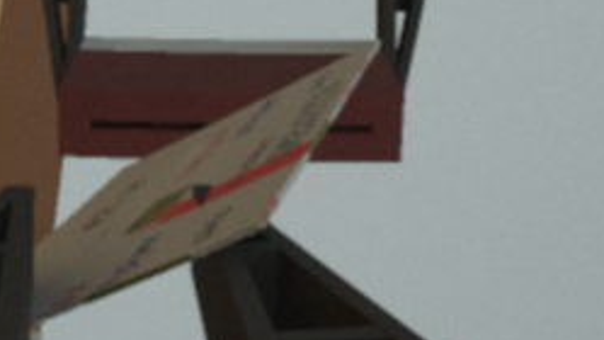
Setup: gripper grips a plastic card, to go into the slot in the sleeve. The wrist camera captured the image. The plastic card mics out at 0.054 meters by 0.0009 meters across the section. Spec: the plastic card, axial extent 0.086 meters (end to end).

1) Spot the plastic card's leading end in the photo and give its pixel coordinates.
(247, 109)

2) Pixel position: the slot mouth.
(230, 127)

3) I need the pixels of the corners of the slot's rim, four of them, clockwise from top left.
(93, 120), (367, 125), (367, 132), (93, 128)

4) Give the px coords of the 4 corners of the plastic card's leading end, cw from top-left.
(129, 164), (371, 42), (374, 47), (131, 169)

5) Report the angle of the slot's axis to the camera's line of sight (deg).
16

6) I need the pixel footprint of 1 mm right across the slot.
5.2

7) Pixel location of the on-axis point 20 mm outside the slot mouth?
(231, 159)

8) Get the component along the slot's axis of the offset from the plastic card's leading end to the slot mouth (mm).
18

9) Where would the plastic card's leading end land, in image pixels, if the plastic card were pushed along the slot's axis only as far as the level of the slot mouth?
(245, 85)

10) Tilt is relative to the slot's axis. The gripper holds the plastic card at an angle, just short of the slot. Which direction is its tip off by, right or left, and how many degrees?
Right, 15 degrees

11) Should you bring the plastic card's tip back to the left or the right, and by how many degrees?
The left, 15°

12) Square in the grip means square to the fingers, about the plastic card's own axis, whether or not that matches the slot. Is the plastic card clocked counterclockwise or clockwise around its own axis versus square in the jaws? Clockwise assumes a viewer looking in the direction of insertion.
Counterclockwise

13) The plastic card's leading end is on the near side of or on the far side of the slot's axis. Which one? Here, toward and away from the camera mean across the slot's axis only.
Near side

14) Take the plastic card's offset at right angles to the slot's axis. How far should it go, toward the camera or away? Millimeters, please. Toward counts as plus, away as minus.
-8 mm

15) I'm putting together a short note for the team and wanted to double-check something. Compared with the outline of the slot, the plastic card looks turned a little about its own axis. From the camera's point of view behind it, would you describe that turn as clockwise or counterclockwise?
Counterclockwise

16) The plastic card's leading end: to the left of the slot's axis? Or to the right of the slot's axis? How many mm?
3 mm right

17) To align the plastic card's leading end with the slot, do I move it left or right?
Left
